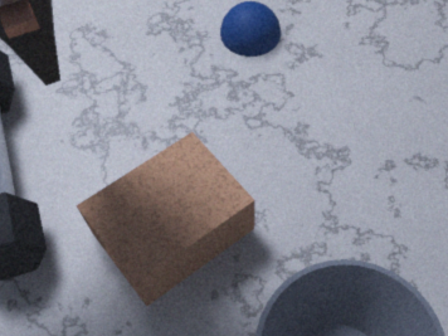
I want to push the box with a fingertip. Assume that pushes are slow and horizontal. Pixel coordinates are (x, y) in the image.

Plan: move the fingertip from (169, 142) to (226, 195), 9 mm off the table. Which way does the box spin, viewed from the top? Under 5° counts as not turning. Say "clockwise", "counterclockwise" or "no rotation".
clockwise
